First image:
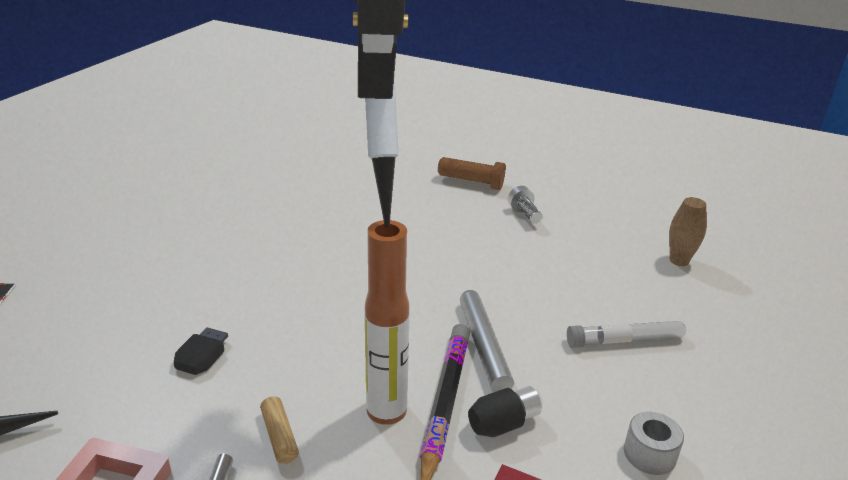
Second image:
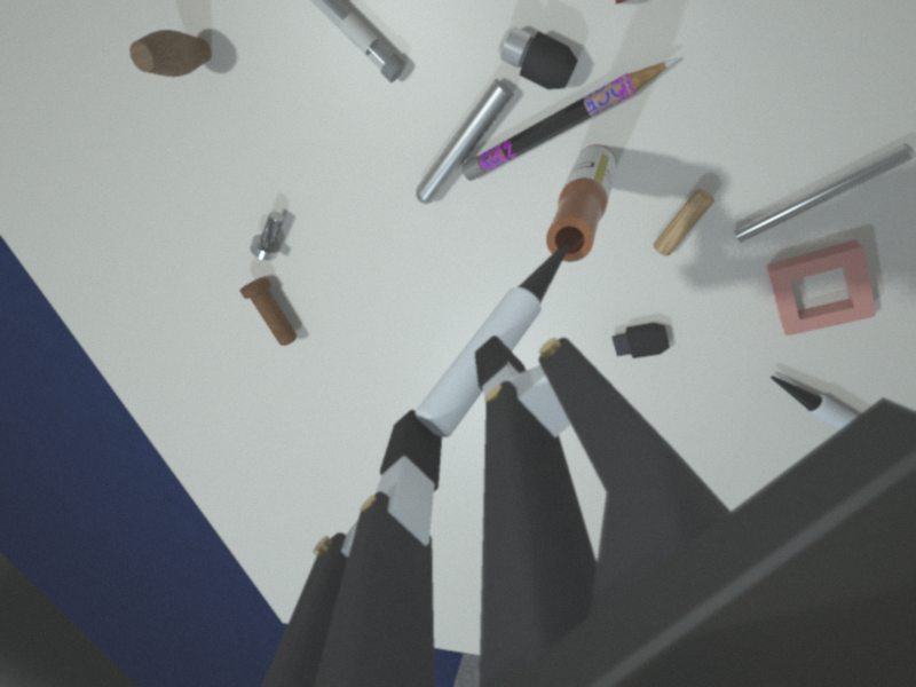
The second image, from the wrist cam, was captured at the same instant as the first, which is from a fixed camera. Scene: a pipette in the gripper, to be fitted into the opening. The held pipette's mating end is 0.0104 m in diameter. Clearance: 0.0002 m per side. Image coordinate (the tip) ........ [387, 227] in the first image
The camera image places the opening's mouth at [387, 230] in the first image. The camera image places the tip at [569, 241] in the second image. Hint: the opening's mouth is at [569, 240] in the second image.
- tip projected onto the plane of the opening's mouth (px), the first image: [387, 230]
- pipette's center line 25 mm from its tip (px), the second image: [533, 289]
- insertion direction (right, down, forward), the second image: [0.30, -0.53, 0.79]
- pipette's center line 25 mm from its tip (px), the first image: [384, 169]
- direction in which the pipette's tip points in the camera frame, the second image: [0.57, -0.73, 0.37]
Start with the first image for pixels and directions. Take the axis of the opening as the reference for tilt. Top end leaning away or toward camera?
away
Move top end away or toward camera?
toward
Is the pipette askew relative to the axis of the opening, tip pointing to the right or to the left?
right
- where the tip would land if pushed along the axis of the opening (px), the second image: [569, 240]
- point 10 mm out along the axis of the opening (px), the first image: [387, 210]
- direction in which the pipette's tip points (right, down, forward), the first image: [0.05, 1.00, 0.02]
